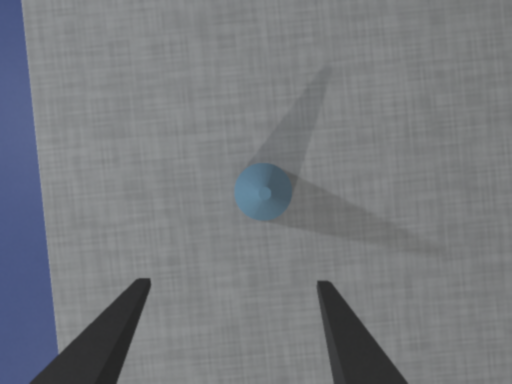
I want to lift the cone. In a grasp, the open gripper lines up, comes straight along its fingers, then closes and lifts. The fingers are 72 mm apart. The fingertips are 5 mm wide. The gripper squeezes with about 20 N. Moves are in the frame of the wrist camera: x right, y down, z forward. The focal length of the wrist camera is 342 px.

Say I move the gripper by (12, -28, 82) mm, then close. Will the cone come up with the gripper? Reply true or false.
false

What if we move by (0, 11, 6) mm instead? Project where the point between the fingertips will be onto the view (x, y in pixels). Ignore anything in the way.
(234, 304)

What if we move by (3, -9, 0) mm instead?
(239, 261)

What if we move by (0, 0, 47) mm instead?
(239, 260)

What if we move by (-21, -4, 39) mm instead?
(200, 257)
